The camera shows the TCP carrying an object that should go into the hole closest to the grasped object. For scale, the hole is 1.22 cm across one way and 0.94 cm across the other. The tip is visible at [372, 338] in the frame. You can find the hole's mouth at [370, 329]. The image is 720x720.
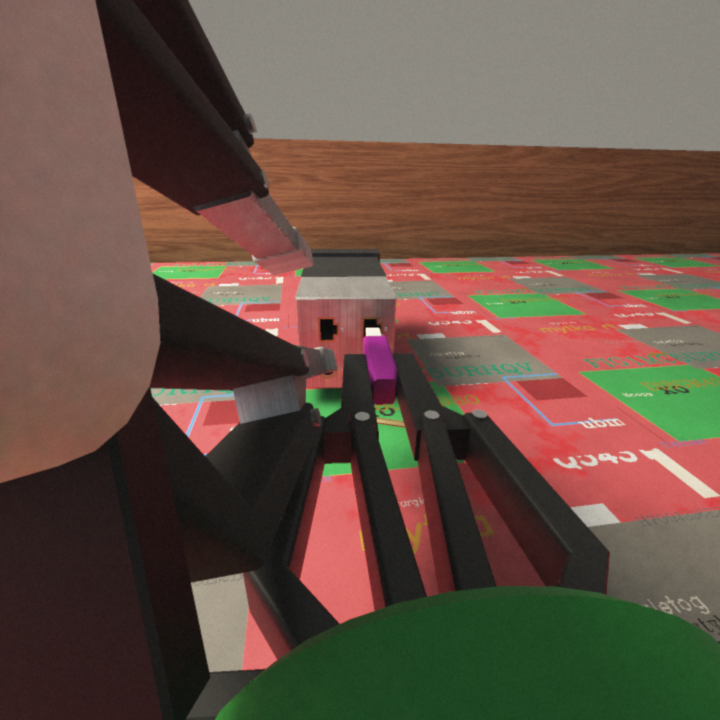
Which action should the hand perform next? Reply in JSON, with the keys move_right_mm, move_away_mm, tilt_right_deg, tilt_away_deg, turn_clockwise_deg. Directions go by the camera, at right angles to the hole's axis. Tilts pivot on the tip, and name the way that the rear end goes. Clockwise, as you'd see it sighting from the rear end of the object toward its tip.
{"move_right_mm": 0.1, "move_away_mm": -0.1, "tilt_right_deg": 0, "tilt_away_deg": 0, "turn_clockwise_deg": 0}
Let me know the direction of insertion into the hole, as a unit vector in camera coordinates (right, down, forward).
[-0.06, -0.43, 0.90]
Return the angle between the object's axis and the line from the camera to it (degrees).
23 degrees
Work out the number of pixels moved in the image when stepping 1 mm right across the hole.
1.8
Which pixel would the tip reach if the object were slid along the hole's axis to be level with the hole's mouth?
[370, 329]
